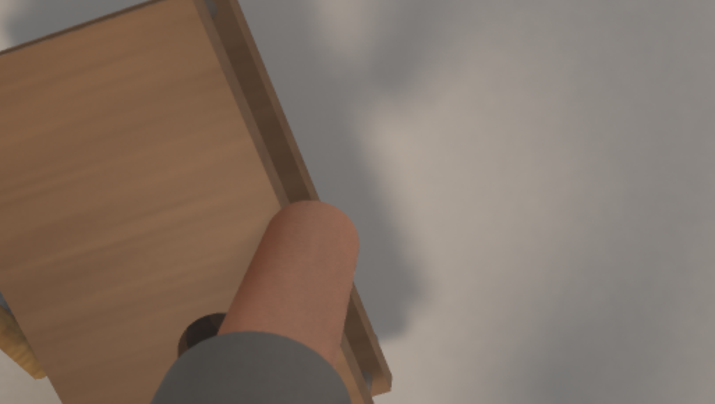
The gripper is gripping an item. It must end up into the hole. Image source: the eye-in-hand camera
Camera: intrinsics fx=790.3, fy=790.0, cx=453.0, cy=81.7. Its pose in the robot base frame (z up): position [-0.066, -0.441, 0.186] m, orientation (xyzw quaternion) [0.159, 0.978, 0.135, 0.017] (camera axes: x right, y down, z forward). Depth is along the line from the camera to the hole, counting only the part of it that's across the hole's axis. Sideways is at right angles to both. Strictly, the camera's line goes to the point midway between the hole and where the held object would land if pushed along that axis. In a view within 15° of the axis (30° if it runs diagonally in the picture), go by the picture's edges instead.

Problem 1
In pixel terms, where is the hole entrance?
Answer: (226, 356)
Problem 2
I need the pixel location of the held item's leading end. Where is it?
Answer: (311, 244)
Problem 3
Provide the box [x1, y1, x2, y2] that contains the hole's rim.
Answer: [177, 312, 276, 398]
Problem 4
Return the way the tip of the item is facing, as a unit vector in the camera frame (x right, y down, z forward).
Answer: [-0.02, -0.27, 0.96]
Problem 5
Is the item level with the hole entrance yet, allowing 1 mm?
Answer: No
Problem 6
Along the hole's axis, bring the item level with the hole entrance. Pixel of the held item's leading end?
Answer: (318, 226)
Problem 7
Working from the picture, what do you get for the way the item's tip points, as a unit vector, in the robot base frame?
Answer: [0.01, 0.00, -1.00]
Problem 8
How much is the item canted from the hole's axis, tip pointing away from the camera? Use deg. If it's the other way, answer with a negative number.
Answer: 0
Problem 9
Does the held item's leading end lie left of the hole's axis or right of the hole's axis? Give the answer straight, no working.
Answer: Right
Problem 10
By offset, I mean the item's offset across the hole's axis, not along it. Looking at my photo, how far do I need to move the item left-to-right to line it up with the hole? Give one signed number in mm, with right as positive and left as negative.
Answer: -7.5 mm
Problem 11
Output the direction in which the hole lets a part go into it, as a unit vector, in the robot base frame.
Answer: [0.00, 0.00, -1.00]
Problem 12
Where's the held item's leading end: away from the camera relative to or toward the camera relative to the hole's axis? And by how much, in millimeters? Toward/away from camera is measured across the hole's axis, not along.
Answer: 36.3 mm toward
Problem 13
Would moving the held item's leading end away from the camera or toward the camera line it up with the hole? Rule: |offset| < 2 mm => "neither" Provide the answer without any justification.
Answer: Away
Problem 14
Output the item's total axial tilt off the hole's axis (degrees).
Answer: 1
